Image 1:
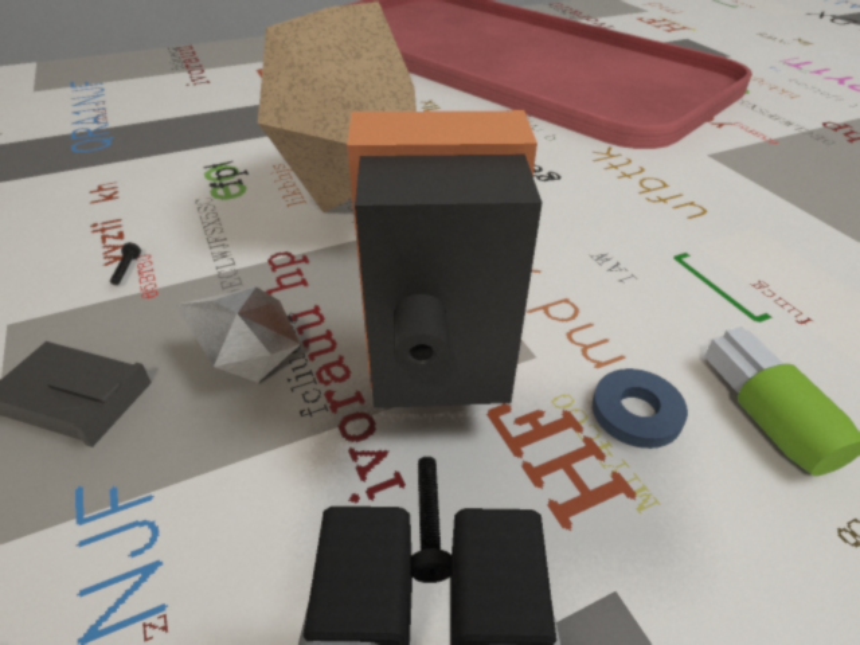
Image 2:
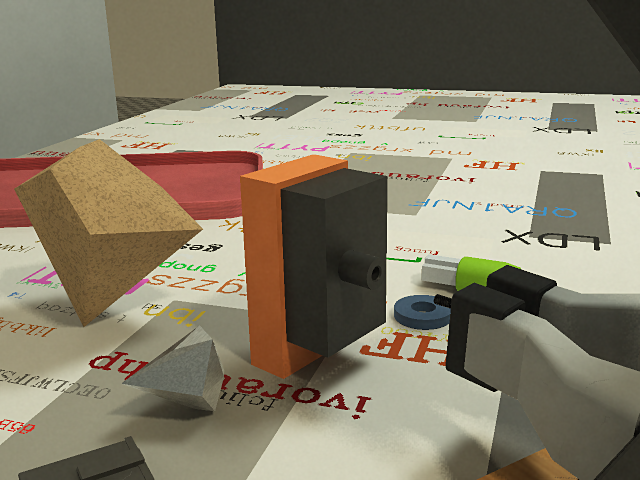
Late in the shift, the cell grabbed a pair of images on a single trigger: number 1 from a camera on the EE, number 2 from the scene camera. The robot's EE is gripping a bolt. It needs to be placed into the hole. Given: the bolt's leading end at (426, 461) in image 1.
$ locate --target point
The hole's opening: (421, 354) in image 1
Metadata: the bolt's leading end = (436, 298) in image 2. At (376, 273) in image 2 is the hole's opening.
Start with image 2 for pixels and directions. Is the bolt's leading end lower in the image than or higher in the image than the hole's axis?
Lower

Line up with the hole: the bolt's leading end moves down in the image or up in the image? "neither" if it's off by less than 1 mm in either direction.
Up

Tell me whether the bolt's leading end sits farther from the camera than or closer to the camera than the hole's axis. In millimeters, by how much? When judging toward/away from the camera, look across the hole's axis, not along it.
Farther, 1.1 mm

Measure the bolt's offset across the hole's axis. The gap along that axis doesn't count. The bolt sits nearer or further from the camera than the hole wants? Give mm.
Further, 1.1 mm.

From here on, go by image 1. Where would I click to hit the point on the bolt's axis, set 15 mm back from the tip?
(430, 555)

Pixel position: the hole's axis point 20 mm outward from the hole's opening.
(426, 447)

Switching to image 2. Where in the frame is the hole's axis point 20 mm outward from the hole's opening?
(434, 290)

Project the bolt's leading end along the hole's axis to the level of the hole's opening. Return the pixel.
(376, 281)

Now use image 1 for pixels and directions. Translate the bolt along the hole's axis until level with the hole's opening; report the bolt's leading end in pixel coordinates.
(422, 363)

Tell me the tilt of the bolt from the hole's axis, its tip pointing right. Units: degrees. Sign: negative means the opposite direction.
0

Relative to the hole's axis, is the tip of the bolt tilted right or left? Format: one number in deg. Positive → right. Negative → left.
0
